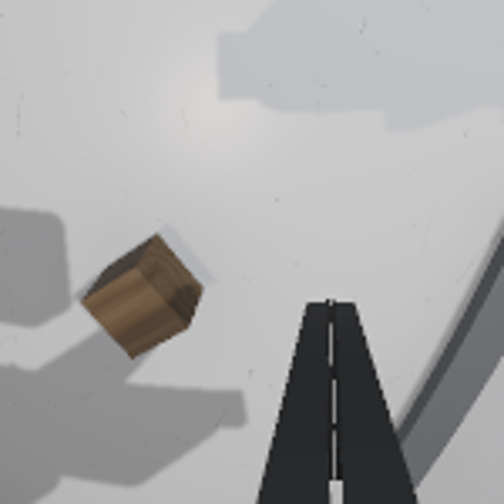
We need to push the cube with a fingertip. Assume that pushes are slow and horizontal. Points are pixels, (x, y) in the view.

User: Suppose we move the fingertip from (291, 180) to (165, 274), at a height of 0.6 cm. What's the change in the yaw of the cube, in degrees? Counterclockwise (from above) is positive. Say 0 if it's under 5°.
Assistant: 0
